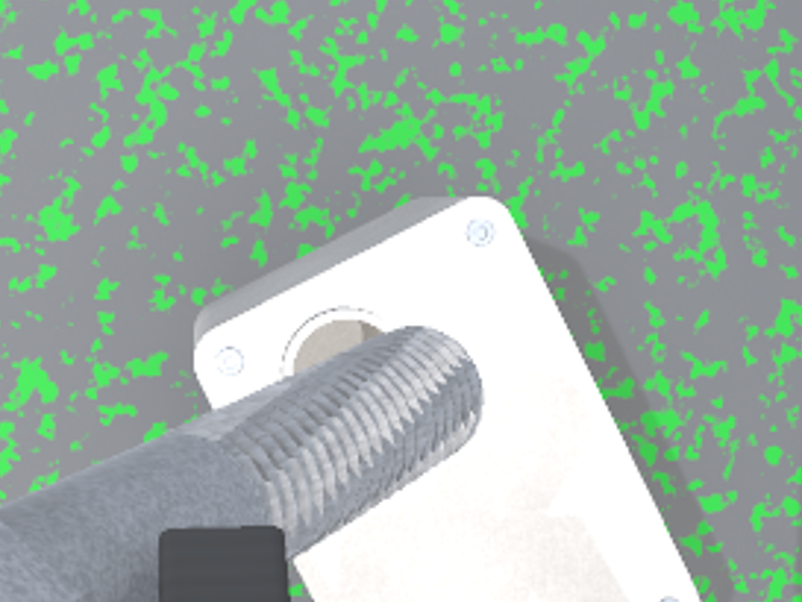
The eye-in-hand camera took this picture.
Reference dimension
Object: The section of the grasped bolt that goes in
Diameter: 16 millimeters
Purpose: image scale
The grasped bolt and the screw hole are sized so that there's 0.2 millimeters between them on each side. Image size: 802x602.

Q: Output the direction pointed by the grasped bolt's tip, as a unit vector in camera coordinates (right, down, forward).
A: [0.49, -0.05, 0.87]

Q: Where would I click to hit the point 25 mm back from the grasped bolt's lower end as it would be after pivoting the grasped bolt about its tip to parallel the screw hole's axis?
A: (456, 420)

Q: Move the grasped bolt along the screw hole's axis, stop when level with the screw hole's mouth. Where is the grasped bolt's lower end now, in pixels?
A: (366, 344)

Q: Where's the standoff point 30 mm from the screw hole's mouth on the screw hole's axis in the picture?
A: (367, 397)

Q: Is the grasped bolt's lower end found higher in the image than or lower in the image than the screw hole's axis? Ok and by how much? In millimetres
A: 4.3 mm higher

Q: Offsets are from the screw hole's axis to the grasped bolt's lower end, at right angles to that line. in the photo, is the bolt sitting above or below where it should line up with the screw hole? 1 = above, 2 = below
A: 1

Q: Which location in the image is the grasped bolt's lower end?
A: (421, 391)

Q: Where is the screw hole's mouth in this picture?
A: (347, 373)

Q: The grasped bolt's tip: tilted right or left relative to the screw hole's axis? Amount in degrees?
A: 31° right

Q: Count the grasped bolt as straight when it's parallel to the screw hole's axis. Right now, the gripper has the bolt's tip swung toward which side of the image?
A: Right

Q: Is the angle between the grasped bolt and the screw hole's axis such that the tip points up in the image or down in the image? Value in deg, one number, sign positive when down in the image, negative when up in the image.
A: -7

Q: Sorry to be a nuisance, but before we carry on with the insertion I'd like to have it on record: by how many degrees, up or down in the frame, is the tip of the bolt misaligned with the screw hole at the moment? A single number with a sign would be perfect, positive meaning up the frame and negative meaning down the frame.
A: +7°
